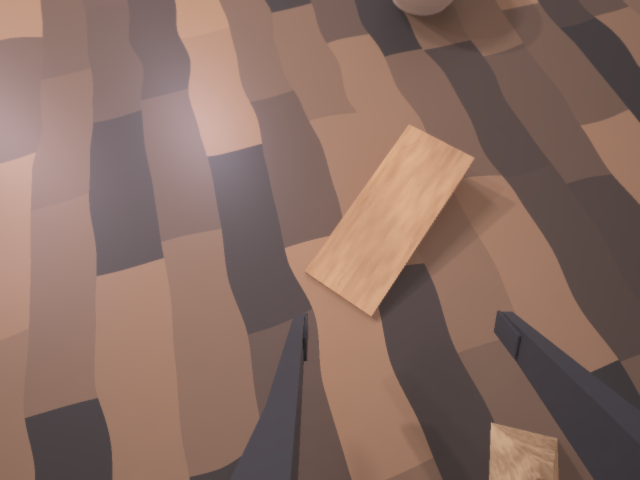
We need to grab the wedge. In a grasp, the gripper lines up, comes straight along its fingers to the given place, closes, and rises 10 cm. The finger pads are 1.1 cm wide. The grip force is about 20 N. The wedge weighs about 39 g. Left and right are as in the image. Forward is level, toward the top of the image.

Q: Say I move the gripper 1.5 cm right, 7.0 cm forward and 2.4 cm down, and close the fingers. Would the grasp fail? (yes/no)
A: yes
